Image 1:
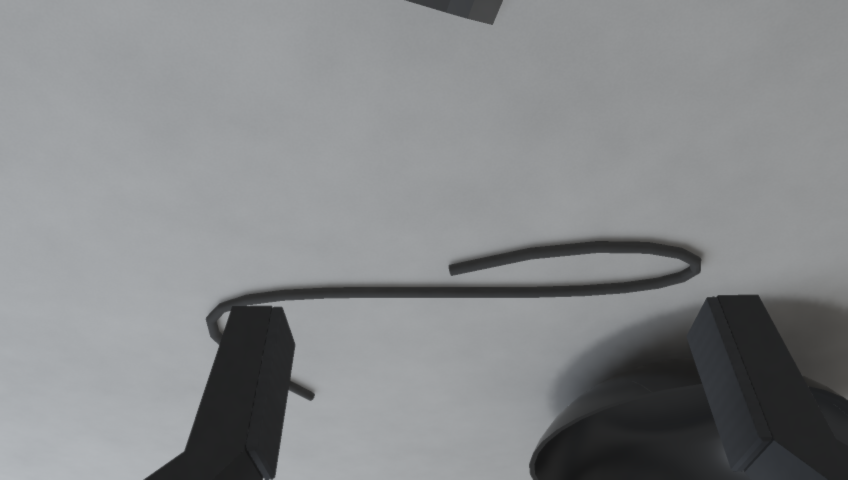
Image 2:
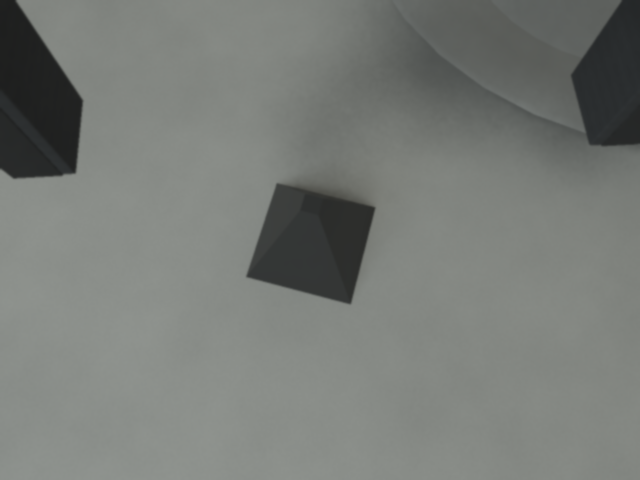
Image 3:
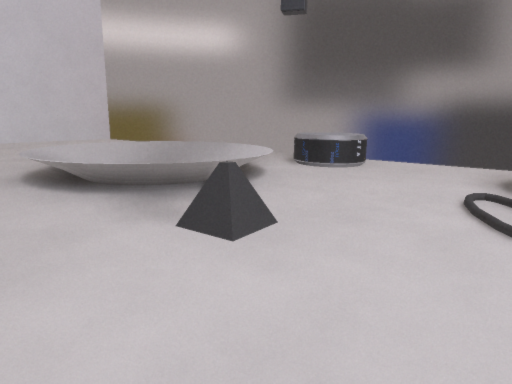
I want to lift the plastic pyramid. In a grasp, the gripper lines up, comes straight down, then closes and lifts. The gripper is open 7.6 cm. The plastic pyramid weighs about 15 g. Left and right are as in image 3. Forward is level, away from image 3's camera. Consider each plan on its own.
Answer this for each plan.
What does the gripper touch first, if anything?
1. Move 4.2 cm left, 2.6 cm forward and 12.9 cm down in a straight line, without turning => The table
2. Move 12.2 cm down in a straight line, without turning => The table
